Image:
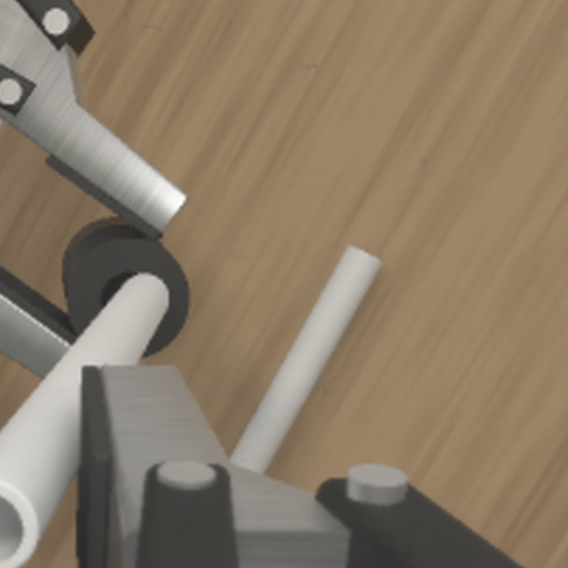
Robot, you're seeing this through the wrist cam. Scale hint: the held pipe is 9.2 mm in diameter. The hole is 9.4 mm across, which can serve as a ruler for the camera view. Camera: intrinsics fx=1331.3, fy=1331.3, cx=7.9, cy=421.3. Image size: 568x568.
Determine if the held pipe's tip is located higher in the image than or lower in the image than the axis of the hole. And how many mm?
higher, 0.4 mm
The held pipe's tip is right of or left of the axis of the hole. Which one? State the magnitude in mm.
right, 2.9 mm
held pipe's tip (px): x=144, y=298
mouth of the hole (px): x=128, y=300
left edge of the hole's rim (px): x=103, y=300
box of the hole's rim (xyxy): [103, 275, 153, 325]
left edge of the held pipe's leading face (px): x=119, y=298
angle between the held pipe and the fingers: 12.5°
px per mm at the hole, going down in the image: 5.3
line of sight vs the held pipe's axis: 10.3°
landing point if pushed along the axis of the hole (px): x=144, y=297
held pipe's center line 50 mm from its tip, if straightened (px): x=173, y=350
